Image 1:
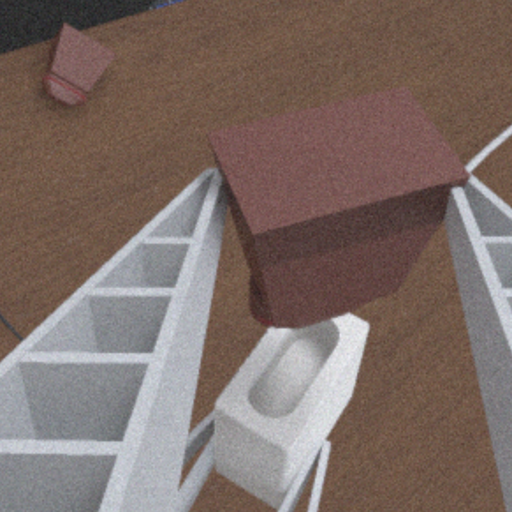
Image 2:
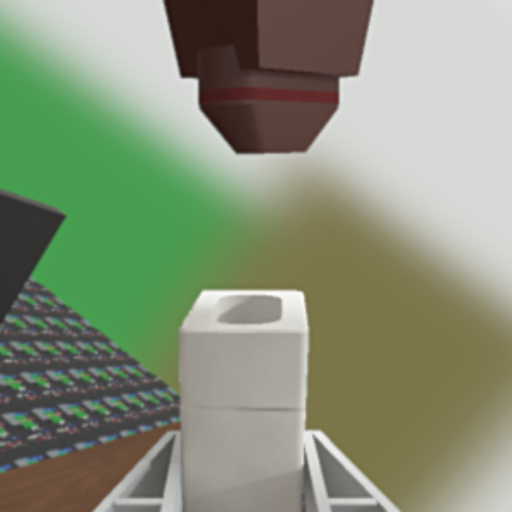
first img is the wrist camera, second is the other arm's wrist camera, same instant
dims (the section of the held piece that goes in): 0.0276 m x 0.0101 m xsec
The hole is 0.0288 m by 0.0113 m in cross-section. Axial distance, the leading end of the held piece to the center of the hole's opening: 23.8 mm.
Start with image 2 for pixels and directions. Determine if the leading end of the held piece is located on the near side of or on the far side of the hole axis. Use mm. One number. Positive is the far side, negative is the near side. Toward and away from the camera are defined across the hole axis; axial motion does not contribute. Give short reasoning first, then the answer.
Image 2: leading end at (272, 153), hole at (247, 307)
Image 1: leading end at (317, 311), hole at (294, 362)
Let g be the gap along the axis, d the offset away from image 2's camera, and s the offset to the right in image 2
s ≈ 3.5 mm
In image 2 it looks 23.3 mm out along the axis: 0.99 g + 0.17 d = 23.3
In image 1 it looks 10.3 mm out along the axis: 0.51 g + 0.8 d - 0.33 s = 10.3
Solving: g = 23.7 mm, d = -0.8 mm
Answer: -0.8
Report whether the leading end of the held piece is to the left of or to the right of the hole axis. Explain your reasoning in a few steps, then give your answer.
Leading end at (272, 153), hole at (247, 307)
Gap along the axis ≈ 23.8 mm
Pushed straight in, it lands at (268, 308)
Its miss has a component of 21.2 px right
Scale that way ≈ 6.07 px/mm
Offset = 21.2 / 6.07 = 3.5 mm
Answer: right
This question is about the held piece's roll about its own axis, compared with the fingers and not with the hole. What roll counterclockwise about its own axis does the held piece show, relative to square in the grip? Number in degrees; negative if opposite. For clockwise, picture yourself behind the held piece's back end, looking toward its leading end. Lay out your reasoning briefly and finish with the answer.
Across its leading end, its midline runs from (259, 154) to (285, 153)
Square in the fingers, that would run from (264, 154) to (280, 153)
So it's rolled about 23° counterclockwise
Answer: +23
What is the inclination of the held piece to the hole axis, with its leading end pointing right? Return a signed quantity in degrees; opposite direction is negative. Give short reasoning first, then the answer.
Leading end at (272, 153)
10 mm back along its center line: (271, 81)
If it were straight, that would be at (273, 81)
The difference has a component of 1.6 px left
At about 6.72 px/mm, that's 1.6 / 6.72 = 0.2 mm
Its back end leans asin(0.2 / 10) = 1° that way, so its leading end points right
Answer: +1
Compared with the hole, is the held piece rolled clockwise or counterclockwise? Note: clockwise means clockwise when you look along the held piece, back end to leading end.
clockwise
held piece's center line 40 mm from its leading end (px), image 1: (334, 167)
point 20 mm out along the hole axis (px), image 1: (301, 311)
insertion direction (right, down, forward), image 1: [-0.05, 0.66, 0.75]
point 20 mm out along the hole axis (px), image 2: (249, 179)
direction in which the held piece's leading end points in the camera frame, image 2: [0.03, 0.93, 0.35]
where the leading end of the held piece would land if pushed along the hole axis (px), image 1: (307, 372)
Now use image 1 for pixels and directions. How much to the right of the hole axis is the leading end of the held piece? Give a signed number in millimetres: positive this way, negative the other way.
+3.0
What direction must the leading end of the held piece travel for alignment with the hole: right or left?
left
